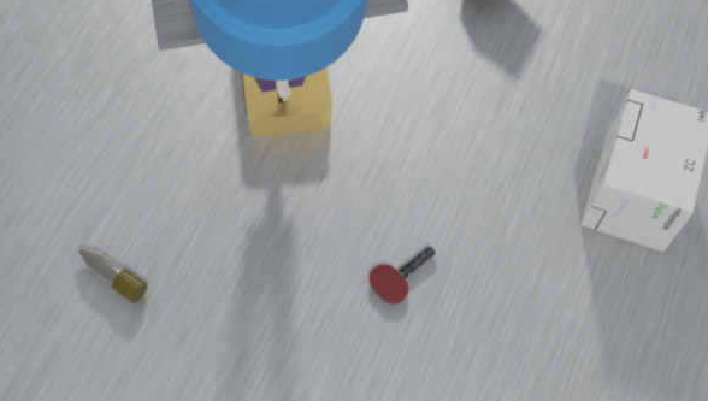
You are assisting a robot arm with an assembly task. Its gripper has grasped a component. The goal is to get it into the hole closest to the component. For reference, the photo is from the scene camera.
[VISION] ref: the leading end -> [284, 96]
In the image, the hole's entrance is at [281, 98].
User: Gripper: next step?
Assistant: Tilt the component's rear end 5 deg right, pivoting on its leading end. Twist it 8 deg clockwise, as seen from its rear end. Shift the component 1.8 mm left. Then push it straight in.
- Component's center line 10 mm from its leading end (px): [282, 86]
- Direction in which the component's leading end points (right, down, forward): [0.13, 0.48, 0.87]
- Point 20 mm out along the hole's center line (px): [280, 76]
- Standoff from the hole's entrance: 0.7 mm
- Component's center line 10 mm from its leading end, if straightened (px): [284, 86]
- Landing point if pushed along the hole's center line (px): [284, 97]
